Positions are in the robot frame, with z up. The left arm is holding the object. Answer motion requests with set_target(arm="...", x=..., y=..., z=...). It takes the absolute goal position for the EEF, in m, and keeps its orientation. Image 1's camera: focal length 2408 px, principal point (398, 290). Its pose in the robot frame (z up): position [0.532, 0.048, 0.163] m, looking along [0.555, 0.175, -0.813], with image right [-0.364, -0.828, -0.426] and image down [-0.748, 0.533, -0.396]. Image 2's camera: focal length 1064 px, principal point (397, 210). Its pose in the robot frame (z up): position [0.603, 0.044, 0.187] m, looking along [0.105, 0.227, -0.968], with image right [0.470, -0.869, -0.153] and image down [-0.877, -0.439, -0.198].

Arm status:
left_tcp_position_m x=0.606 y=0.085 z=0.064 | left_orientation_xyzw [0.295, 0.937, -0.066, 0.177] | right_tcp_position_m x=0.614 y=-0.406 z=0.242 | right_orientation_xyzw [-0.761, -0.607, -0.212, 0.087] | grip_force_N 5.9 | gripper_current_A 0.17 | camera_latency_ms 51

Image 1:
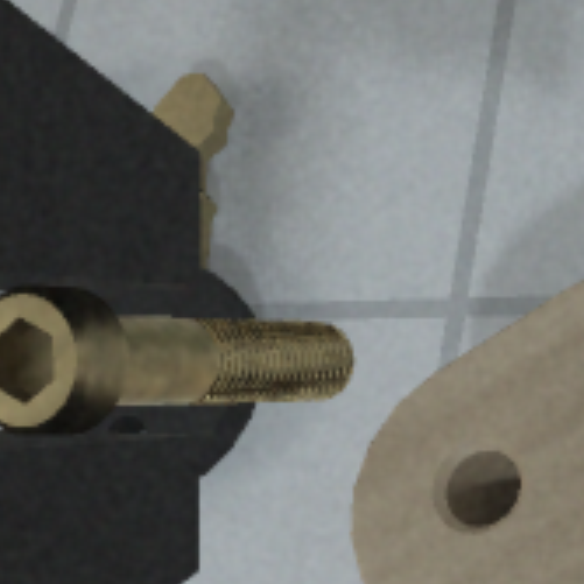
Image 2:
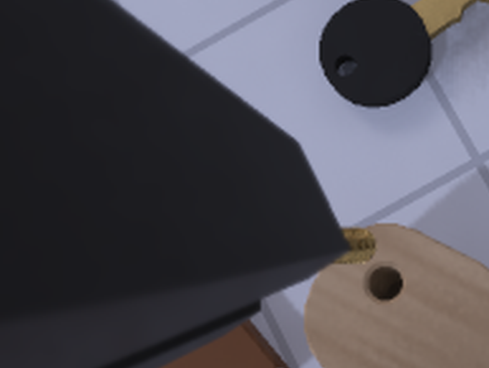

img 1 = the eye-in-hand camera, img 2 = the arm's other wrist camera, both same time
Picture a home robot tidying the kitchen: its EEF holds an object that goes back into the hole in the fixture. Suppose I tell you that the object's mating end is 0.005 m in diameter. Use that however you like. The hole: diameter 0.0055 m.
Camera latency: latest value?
51 ms
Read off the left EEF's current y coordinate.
0.085 m
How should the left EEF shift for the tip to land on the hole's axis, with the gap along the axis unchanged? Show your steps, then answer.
Now at x=0.606 y=0.085 z=0.064
Move by x=-0.002 y=-0.001 z=0.000
x: 0.606 - 0.002 = 0.604
y: 0.085 - 0.001 = 0.084
z: 0.064 + 0.000 = 0.064
Answer: set_target(arm="left", x=0.604, y=0.084, z=0.064)
